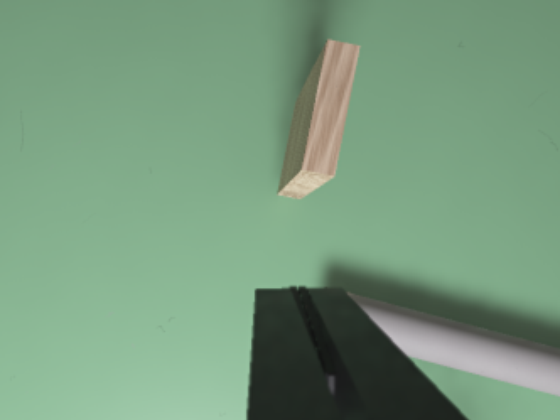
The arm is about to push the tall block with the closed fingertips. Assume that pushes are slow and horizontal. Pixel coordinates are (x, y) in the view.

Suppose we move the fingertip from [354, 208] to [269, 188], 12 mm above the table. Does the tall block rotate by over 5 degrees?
Yes
